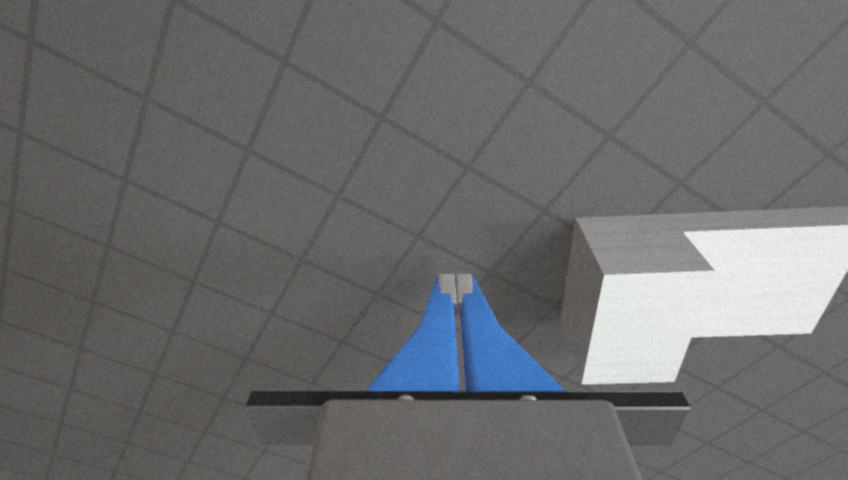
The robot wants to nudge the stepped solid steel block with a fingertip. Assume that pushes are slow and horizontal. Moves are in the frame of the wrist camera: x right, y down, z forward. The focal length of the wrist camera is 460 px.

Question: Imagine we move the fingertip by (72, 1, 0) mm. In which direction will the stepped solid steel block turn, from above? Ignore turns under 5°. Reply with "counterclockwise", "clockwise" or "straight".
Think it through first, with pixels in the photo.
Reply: The push goes from (454, 281) to (630, 284).
In the photo, it goes mostly right.
The center of mass is at (673, 289).
The push's line passes through the center of mass.
Pushing right, through the center of mass, slides it with almost no turn.
Answer: straight
